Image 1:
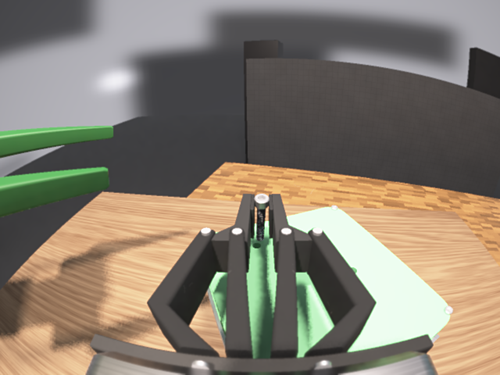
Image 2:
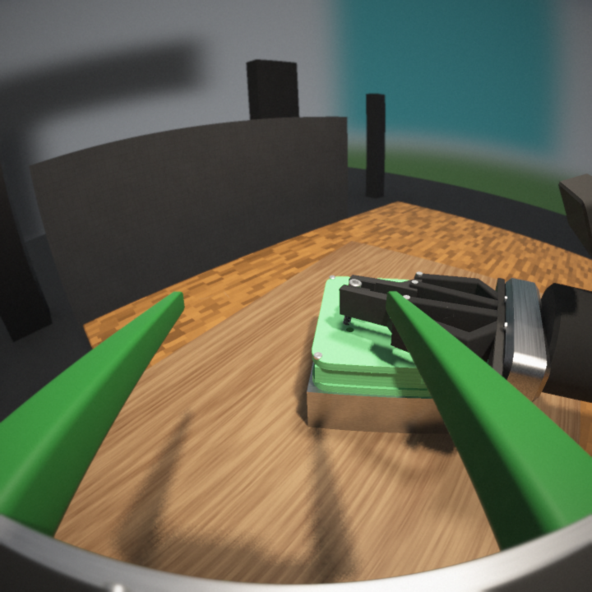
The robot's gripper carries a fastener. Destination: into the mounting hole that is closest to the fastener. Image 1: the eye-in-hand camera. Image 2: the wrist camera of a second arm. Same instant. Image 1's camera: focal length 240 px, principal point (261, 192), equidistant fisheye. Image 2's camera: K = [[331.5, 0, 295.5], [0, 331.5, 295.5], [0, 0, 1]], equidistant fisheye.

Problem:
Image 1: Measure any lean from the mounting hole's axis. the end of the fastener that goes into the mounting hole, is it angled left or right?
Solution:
left

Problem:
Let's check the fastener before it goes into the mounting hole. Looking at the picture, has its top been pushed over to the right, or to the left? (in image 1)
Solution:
Right

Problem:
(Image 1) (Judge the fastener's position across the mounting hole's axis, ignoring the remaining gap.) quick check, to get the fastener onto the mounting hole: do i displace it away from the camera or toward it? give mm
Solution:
toward the camera, 4.1 mm

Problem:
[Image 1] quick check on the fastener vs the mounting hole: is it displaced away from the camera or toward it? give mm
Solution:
away from the camera, 4.1 mm

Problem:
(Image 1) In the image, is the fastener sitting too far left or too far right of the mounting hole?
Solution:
Right

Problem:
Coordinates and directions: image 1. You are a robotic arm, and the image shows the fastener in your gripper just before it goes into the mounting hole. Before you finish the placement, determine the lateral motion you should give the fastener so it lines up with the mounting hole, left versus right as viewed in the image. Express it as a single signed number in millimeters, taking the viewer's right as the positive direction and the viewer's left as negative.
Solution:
-2.4 mm

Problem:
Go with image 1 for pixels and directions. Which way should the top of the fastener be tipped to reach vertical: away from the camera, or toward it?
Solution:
away
